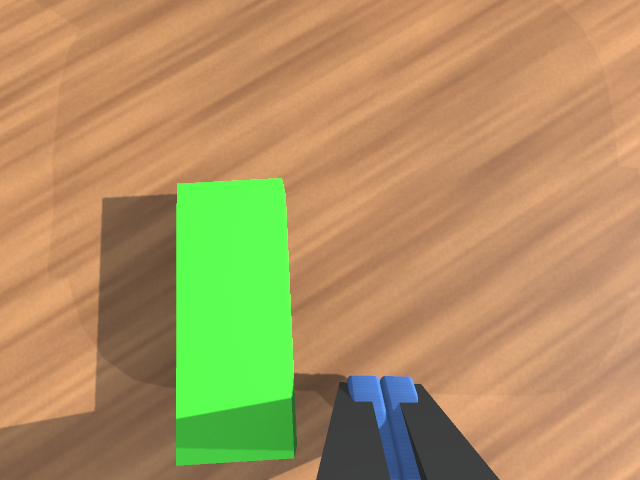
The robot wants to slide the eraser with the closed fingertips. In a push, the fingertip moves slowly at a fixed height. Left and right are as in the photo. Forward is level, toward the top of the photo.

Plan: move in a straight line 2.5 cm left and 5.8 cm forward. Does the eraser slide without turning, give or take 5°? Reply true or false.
false
